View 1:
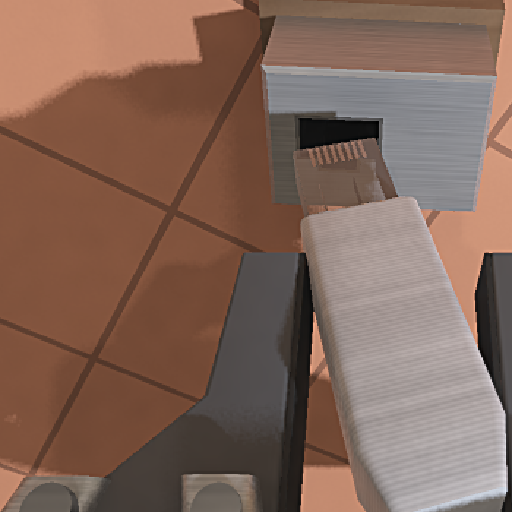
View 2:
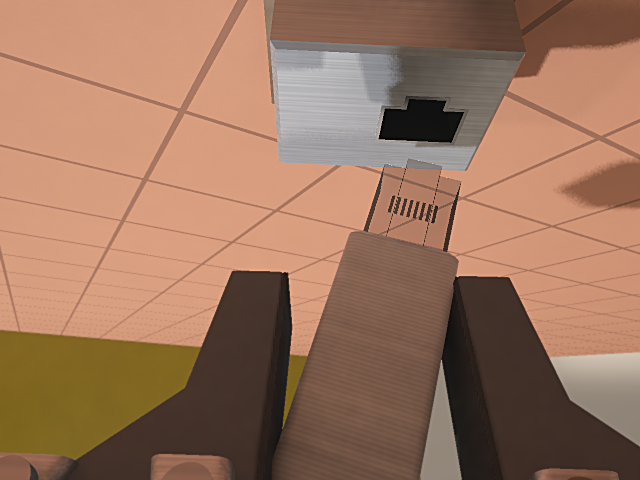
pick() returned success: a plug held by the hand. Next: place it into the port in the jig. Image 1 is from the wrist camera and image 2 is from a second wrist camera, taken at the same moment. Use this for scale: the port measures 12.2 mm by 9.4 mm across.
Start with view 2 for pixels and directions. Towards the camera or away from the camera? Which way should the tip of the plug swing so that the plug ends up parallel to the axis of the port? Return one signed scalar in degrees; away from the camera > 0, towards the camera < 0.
-9
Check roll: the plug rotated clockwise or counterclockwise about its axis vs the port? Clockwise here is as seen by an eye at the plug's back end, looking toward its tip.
Counterclockwise
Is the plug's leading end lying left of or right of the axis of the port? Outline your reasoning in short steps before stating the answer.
Tip at [419, 185], port at [419, 126]
Gap along the axis ≈ 9.4 mm
Pushed straight in, it lands at [415, 138]
Its miss has a component of 5.0 px left
Scale that way ≈ 6.31 px/mm
Offset = 5.0 / 6.31 = 0.8 mm
Final answer: Left
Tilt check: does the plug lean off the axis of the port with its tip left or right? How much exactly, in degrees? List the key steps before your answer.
Tip at [419, 185]
30 mm back along its center line: [372, 365]
If it were straight, that would be at [434, 381]
The difference has a component of 59.1 px left
At about 8.13 px/mm, that's 59.1 / 8.13 = 7.3 mm
Its back end leans asin(7.3 / 30) = 14° that way, so its tip points right
Final answer: Right, 14°
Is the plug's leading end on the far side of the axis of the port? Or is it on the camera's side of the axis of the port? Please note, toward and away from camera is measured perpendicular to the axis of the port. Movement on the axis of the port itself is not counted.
Far side
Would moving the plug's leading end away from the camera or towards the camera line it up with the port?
Towards
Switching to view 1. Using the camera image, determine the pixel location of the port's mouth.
[339, 139]
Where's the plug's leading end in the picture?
[335, 160]
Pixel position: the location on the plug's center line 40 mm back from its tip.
[415, 415]
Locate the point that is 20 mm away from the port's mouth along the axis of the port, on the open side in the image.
[329, 226]
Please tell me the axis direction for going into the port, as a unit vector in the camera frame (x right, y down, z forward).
[0.00, -0.62, 0.79]
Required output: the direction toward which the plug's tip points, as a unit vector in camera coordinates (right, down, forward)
[-0.27, -0.66, 0.70]
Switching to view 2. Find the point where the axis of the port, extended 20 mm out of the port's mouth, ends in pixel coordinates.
[428, 235]
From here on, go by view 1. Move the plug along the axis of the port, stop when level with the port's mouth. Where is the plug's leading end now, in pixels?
[339, 123]
